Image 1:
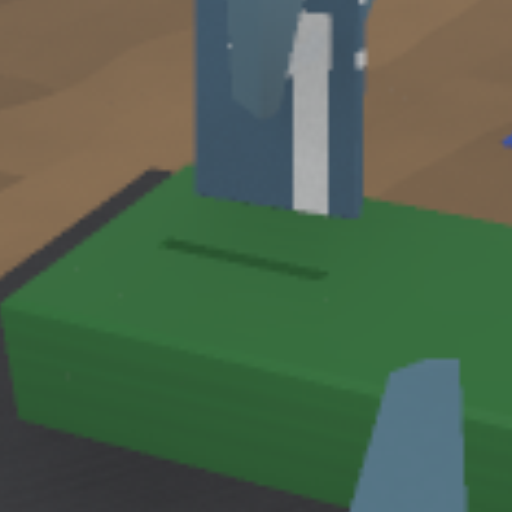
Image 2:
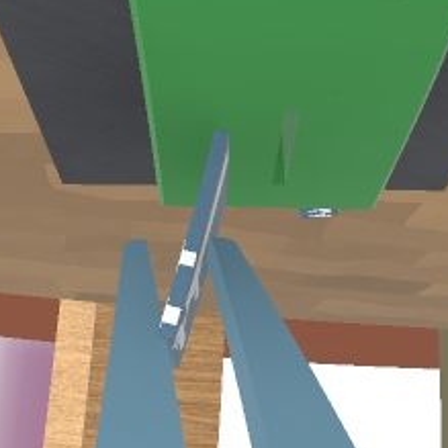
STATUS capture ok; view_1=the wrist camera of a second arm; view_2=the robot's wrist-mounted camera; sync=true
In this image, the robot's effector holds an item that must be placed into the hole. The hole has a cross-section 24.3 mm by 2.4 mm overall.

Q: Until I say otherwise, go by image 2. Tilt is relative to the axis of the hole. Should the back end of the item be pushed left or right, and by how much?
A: Right, 13°
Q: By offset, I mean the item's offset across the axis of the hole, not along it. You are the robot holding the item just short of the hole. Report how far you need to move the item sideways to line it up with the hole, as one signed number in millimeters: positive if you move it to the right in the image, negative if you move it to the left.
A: +11 mm
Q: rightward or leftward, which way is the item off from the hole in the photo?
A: leftward
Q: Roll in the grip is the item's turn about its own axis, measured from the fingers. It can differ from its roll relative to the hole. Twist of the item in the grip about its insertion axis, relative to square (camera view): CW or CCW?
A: CCW
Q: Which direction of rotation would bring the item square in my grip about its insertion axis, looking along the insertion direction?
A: Clockwise
